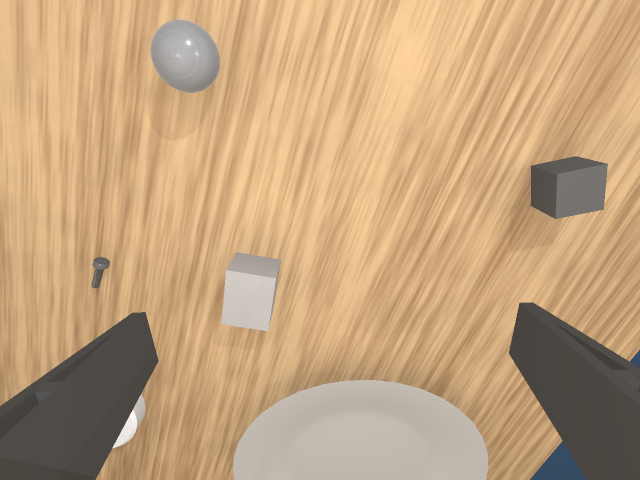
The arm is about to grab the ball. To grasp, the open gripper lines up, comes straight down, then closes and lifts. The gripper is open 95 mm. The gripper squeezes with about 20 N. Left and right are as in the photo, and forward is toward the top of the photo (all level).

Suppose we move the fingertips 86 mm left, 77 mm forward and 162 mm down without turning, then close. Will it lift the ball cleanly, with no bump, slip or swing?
Yes
